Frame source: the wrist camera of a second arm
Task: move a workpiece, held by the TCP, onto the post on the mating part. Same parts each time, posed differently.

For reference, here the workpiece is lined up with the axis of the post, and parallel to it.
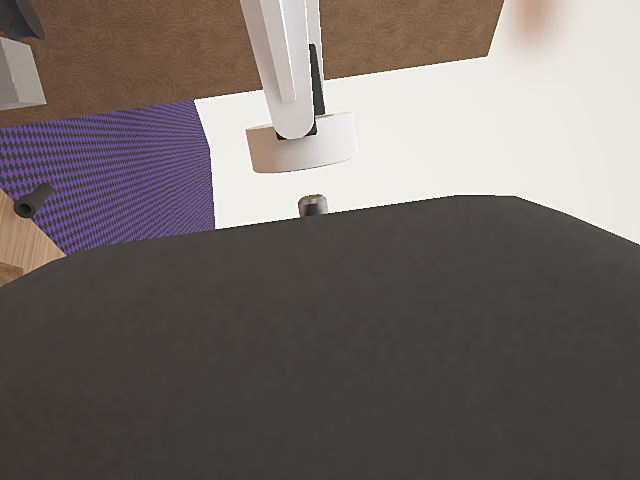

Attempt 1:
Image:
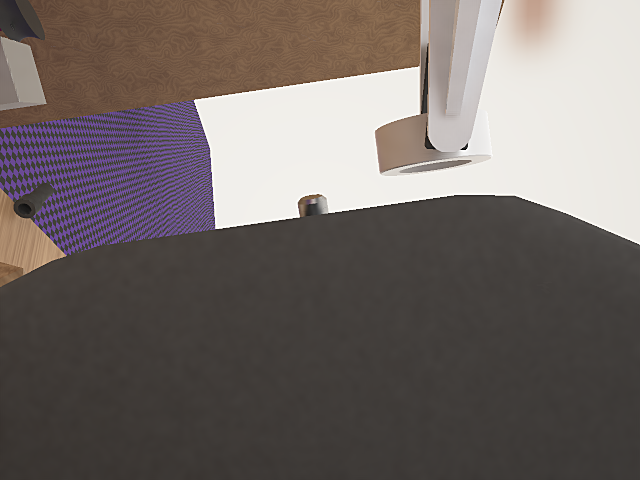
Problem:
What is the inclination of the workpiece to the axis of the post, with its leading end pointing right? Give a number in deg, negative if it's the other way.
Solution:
0
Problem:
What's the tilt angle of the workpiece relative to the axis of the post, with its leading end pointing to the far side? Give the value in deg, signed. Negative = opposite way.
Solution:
-15
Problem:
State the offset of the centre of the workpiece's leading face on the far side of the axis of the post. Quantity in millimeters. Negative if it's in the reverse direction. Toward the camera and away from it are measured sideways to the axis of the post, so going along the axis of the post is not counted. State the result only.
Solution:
-2
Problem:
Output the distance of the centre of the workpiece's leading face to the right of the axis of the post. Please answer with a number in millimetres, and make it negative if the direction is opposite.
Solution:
33

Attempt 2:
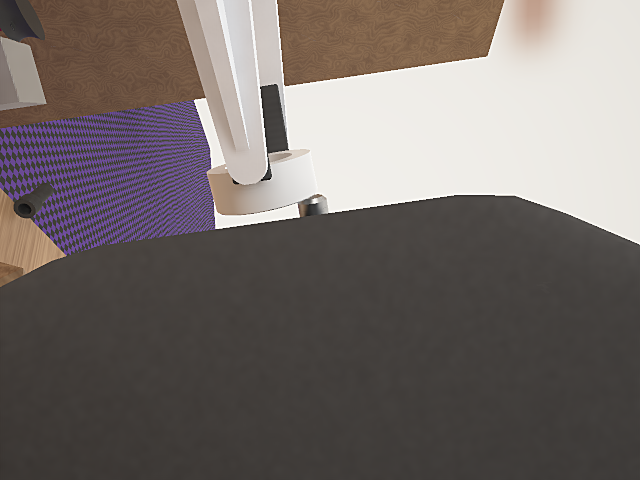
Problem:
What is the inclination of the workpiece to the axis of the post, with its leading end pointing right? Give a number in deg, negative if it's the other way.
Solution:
2
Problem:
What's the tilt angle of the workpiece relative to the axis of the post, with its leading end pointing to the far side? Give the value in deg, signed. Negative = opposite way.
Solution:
0
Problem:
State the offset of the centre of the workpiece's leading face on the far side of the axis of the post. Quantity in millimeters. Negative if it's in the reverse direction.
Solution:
3
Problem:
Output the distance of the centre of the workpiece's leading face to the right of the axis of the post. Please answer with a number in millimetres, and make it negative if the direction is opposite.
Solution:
-12

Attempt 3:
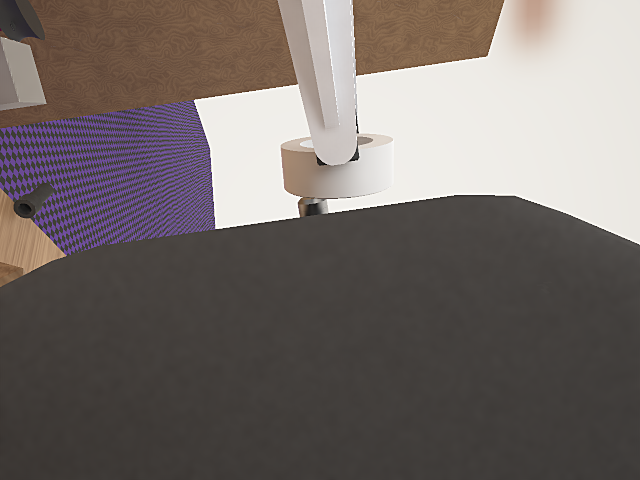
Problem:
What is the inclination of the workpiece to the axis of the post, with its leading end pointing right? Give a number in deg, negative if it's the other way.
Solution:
-5
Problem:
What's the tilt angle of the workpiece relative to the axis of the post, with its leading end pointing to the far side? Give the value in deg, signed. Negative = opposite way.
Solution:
4
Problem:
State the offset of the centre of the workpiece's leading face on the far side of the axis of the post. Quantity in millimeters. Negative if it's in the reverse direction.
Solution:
-5
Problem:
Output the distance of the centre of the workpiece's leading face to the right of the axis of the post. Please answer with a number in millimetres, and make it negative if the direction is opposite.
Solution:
8

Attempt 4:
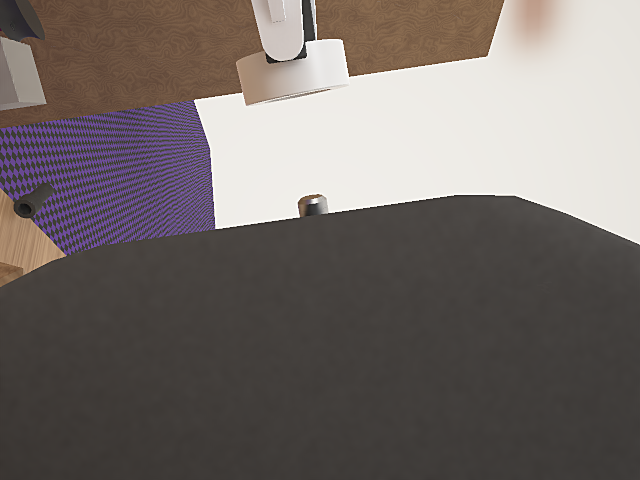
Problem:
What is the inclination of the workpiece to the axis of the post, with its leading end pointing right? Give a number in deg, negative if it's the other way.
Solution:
2
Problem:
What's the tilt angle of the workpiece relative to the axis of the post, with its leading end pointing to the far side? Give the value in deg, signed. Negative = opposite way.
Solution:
-1
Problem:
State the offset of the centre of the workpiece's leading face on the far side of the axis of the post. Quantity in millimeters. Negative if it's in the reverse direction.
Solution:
5
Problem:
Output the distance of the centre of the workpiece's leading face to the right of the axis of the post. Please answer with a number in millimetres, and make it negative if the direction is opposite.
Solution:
1

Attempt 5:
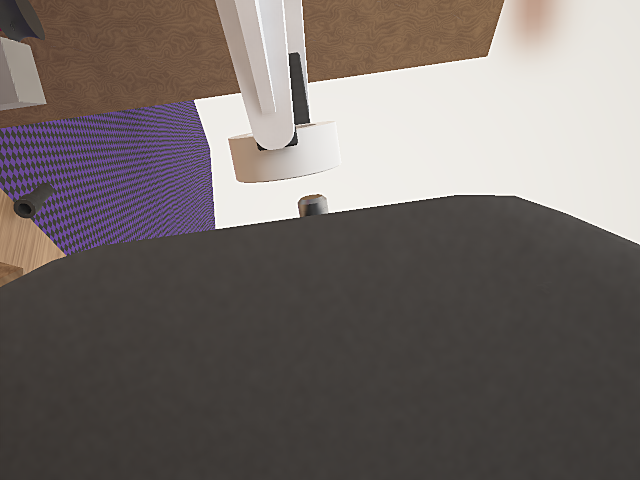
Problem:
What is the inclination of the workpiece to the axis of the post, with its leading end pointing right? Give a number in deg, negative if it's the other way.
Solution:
0
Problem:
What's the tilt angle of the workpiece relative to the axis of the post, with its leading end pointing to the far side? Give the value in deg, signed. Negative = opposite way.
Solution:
0
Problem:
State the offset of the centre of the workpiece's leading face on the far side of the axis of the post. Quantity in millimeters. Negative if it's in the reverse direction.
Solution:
0
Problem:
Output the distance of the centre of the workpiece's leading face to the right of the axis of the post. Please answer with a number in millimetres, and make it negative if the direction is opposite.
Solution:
-5

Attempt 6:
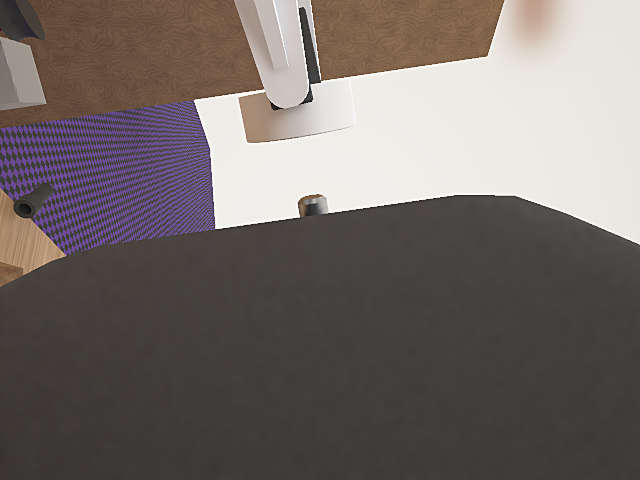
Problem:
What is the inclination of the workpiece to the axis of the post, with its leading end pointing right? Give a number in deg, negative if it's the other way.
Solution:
0
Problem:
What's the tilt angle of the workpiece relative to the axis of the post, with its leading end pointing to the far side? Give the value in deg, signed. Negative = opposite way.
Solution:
0
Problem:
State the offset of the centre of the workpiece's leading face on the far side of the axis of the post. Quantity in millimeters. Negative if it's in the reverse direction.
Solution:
-3
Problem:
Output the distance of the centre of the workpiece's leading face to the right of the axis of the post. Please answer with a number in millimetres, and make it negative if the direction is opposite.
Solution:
0

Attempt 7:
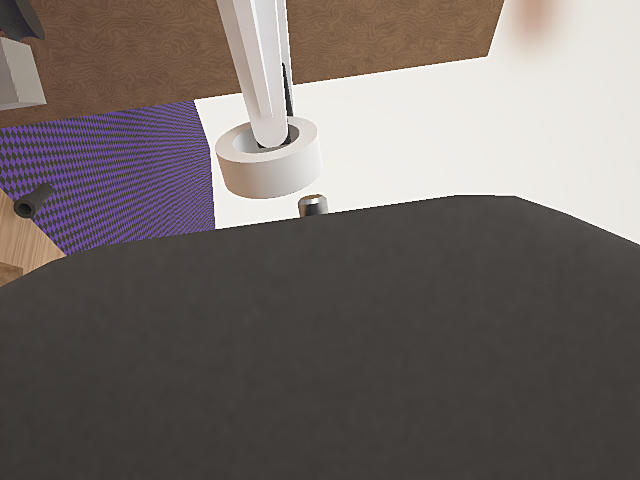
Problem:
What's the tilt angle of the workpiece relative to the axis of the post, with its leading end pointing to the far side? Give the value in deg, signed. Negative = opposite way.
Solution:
20
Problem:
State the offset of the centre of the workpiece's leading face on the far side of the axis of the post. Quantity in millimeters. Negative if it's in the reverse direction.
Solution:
9
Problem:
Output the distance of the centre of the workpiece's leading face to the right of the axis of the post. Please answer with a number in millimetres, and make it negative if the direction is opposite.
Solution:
-9
